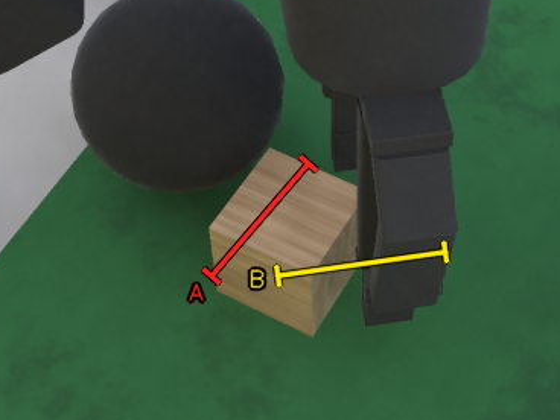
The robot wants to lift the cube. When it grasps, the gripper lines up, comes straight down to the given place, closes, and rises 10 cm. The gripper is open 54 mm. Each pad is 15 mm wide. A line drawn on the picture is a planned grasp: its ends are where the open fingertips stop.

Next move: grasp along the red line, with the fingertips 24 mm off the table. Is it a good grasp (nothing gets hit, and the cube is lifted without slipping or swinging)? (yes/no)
yes
